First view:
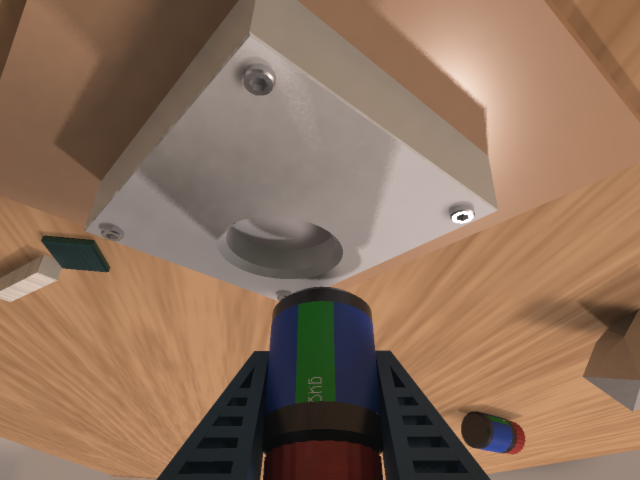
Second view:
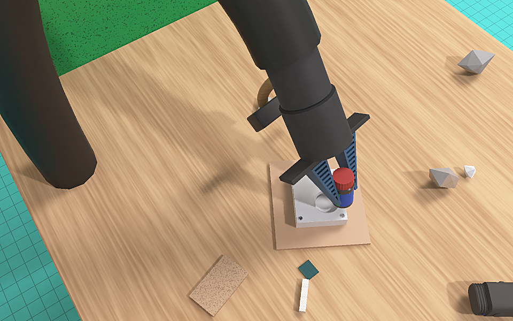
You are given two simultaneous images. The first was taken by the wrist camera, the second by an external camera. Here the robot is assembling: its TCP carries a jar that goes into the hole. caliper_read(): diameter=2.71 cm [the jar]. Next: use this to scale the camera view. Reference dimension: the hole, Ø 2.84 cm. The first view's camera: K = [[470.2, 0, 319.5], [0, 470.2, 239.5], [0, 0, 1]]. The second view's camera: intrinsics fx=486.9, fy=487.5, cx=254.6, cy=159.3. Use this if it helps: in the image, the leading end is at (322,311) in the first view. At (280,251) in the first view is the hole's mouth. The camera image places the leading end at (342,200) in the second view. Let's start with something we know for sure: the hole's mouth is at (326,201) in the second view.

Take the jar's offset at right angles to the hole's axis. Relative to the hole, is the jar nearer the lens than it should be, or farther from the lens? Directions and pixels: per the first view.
Farther
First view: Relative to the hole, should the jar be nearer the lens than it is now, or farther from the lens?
Nearer
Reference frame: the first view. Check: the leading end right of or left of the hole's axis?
right
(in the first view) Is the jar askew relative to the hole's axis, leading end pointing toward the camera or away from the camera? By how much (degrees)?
away, 10 degrees
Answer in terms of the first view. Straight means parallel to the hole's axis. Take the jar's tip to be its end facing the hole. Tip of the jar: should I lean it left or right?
Right.
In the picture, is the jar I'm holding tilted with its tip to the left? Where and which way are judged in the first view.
Yes
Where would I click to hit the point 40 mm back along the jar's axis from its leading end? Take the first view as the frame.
(322,466)
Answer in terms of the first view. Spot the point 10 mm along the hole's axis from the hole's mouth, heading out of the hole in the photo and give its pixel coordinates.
(276,286)
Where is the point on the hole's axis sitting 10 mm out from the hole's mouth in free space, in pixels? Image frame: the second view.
(327,198)
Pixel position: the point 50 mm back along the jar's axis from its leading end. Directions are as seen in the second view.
(343,175)
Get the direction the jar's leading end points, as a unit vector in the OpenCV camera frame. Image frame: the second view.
[0.12, 0.65, 0.75]
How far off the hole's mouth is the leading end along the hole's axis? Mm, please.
9.7 mm
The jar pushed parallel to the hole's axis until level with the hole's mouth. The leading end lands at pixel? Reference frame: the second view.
(341,203)
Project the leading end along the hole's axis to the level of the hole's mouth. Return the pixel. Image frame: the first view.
(323,279)
